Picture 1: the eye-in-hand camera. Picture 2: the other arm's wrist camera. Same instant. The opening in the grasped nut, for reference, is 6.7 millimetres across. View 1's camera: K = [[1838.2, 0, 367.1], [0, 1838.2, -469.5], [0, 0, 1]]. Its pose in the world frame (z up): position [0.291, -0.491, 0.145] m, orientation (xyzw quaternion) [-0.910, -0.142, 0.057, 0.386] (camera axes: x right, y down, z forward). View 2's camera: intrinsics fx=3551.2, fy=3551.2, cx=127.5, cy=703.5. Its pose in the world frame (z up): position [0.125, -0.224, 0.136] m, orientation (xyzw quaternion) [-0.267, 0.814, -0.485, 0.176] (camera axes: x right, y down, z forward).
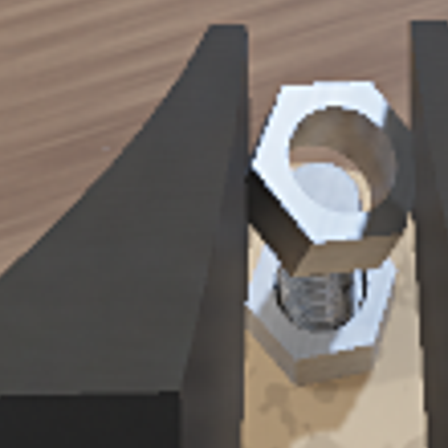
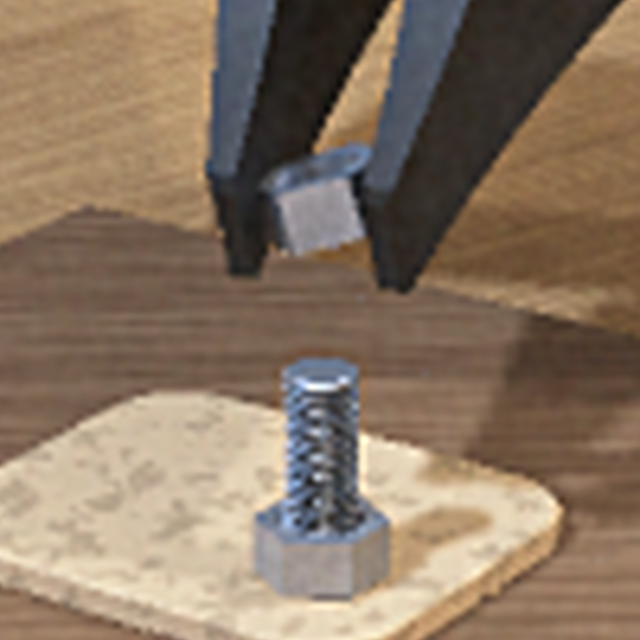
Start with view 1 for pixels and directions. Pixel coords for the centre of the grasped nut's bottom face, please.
(318, 197)
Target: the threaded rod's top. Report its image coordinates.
(318, 201)
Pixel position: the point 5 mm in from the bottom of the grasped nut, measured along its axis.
(341, 159)
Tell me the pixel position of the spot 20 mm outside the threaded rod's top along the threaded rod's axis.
(313, 43)
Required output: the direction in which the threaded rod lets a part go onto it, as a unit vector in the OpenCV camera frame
[-0.01, 0.72, 0.69]
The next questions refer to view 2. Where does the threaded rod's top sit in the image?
(321, 370)
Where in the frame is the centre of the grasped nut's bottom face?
(335, 230)
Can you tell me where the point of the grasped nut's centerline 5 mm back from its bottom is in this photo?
(317, 170)
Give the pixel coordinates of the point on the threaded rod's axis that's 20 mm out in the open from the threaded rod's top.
(321, 125)
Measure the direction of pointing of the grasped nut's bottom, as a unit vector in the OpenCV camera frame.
[0.30, 0.88, 0.36]
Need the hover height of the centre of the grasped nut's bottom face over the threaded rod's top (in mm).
10.0 mm
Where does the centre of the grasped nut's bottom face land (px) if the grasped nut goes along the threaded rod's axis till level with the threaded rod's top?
(335, 349)
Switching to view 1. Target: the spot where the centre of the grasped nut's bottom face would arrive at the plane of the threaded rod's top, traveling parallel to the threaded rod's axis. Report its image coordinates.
(320, 269)
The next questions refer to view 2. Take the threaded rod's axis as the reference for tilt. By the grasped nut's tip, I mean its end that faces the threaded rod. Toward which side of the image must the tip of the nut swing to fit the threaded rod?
Left
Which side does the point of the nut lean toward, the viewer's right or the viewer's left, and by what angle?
The viewer's right, 16°
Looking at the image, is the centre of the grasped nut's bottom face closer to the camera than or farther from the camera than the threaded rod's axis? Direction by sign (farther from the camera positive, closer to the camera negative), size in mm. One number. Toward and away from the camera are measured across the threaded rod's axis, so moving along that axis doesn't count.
4.5
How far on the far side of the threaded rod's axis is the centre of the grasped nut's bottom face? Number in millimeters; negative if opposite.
4.5
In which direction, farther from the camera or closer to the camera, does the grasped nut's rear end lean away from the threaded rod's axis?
Farther
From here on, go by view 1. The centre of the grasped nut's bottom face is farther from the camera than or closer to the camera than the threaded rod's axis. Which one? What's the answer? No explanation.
Closer
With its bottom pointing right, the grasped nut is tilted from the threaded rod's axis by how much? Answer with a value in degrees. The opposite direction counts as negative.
-17
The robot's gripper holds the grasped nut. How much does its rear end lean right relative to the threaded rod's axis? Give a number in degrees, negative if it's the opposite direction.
17
